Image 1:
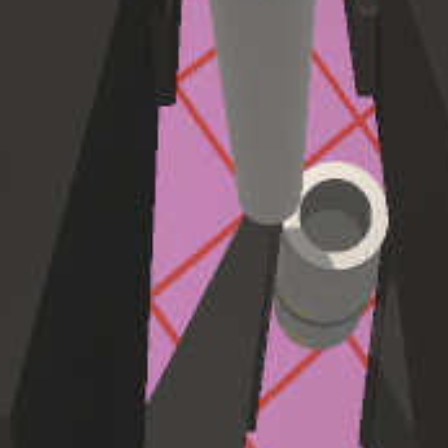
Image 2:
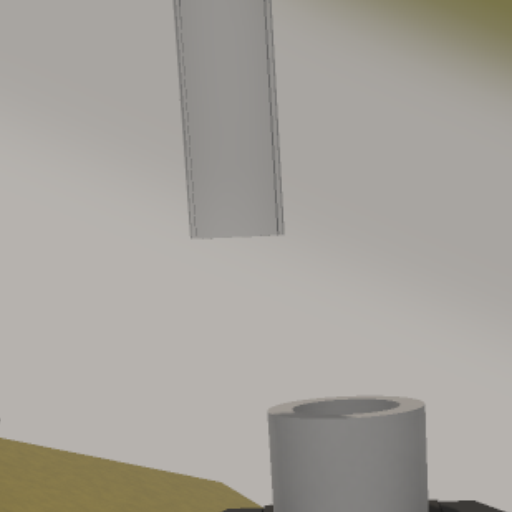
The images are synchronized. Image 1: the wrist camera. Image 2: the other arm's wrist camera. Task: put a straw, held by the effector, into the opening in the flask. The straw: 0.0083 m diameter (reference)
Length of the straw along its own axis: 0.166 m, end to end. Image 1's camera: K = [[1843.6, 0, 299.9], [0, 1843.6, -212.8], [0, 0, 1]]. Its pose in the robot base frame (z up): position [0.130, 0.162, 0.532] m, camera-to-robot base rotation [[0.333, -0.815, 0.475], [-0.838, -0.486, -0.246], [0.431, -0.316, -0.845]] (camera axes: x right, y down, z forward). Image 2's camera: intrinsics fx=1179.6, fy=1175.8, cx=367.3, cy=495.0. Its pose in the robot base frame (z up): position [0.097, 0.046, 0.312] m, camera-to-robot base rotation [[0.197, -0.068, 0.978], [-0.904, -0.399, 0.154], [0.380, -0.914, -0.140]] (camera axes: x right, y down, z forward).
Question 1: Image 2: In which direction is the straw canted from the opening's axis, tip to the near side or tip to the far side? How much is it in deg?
0°
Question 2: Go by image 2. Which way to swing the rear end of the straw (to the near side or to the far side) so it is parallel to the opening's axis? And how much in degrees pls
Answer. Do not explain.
0°
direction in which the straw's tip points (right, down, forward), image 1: [-0.01, 0.36, 0.93]
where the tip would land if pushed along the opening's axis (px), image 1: (270, 209)
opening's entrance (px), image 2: (346, 406)
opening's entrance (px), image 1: (335, 215)
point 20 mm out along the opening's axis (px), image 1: (339, 193)
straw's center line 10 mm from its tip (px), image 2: (230, 118)
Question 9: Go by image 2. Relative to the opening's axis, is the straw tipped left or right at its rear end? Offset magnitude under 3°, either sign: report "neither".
neither
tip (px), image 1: (269, 191)
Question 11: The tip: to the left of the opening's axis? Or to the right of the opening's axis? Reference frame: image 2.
left
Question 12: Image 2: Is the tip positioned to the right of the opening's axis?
no
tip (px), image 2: (237, 236)
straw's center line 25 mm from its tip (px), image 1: (268, 159)
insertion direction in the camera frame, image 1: [-0.01, 0.36, 0.93]
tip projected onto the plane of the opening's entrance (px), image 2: (248, 411)
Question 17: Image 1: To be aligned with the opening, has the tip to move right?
yes
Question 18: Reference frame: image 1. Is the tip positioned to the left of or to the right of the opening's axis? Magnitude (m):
0.0088 m left
